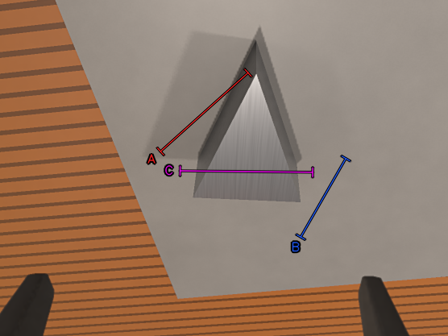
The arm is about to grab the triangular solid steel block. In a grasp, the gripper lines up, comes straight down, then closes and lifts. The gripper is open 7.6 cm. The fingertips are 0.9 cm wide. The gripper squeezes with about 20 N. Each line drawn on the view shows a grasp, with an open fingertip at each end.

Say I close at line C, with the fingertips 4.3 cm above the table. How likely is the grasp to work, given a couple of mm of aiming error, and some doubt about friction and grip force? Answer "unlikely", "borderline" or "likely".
unlikely
